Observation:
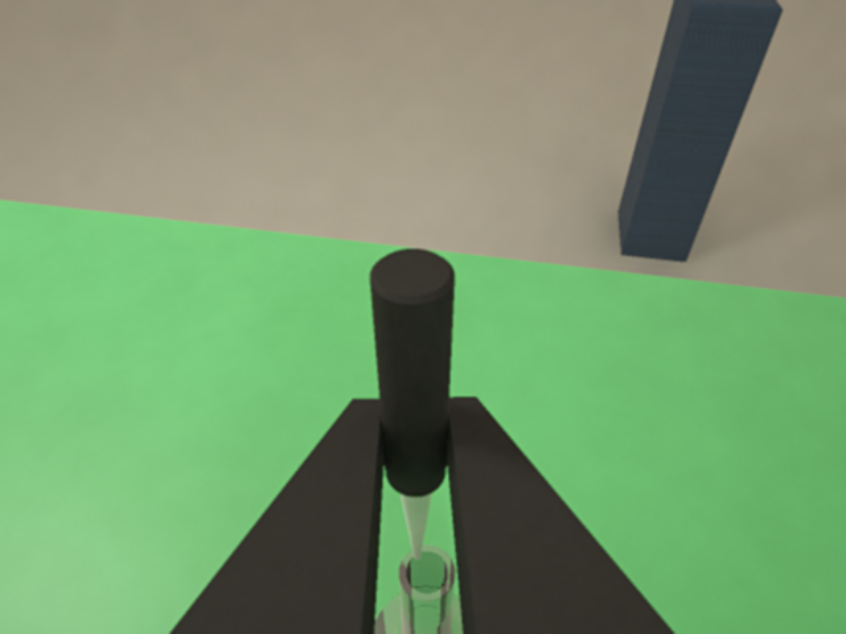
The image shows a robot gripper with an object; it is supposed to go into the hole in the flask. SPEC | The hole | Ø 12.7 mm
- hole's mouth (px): (426, 571)
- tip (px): (417, 556)
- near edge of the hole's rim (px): (427, 593)
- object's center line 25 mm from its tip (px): (416, 515)
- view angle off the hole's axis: 23°
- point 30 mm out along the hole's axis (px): (427, 523)
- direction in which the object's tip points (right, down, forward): [0.00, 0.73, 0.69]
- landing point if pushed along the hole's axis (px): (417, 559)
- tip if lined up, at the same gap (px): (426, 569)

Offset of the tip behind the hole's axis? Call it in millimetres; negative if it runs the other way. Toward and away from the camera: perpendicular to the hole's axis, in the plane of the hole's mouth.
4

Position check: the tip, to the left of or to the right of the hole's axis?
left

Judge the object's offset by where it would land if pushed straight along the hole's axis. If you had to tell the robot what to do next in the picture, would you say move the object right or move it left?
I'd say move it right.

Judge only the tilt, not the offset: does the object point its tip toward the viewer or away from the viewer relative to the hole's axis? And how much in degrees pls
0°
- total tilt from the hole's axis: 0°
